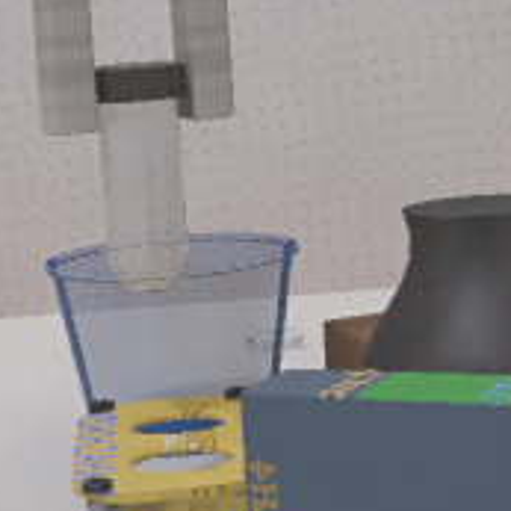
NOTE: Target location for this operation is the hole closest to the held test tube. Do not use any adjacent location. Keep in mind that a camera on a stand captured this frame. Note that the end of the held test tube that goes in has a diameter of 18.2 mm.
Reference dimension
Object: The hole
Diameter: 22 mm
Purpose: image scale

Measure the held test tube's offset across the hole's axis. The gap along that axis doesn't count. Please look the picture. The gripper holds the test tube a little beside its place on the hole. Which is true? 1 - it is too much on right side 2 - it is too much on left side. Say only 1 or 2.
2

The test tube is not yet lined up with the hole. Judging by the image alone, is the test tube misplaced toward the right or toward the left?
Toward the left
